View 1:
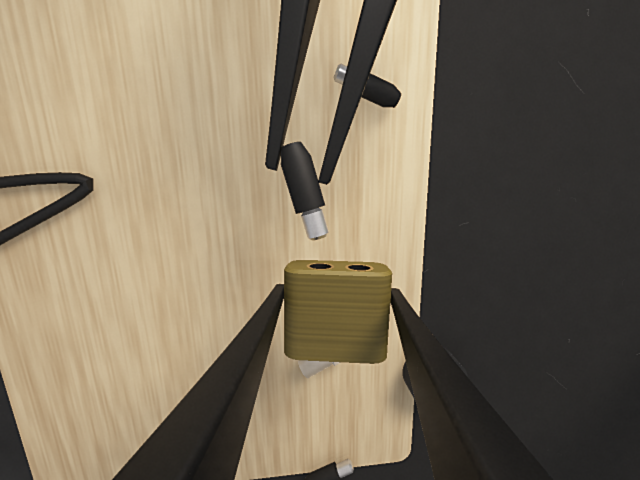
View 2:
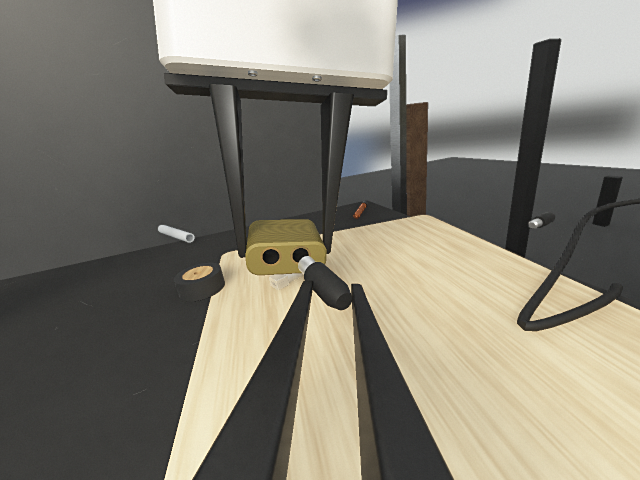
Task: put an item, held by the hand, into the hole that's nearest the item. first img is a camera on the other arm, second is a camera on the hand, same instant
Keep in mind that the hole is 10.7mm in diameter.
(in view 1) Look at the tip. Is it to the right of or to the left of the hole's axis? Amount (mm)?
0.9 mm left
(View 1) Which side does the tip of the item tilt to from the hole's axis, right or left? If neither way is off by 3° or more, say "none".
Right
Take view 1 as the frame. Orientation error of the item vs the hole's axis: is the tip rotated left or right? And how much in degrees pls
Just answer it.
18° right
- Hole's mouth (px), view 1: (320, 266)
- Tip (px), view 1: (319, 238)
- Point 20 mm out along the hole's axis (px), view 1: (321, 225)
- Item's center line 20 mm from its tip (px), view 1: (306, 196)
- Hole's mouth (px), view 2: (300, 255)
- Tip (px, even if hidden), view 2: (304, 263)
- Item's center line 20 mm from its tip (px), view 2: (320, 278)
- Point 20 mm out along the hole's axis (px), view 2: (304, 270)
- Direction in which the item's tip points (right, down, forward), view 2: [-0.48, -0.35, 0.81]
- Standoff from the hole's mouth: 14.1 mm
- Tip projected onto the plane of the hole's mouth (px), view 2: (301, 252)
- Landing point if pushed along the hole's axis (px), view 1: (318, 267)
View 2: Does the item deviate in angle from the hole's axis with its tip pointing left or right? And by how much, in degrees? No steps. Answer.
17° left
